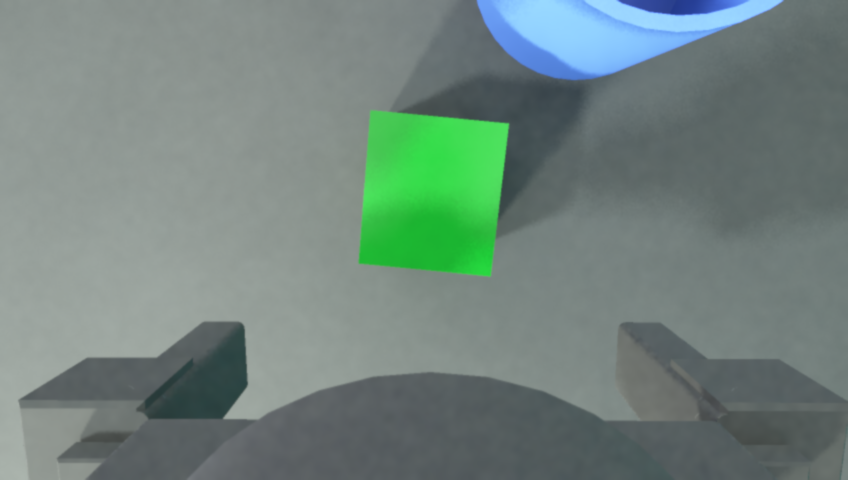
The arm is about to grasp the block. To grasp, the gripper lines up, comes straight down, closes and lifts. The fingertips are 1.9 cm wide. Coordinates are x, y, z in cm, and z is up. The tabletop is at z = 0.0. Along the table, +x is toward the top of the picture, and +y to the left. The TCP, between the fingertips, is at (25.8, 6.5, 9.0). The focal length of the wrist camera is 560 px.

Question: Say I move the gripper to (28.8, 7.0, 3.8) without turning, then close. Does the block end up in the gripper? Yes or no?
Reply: Yes

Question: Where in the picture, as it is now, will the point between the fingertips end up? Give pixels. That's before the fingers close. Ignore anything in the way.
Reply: (416, 215)
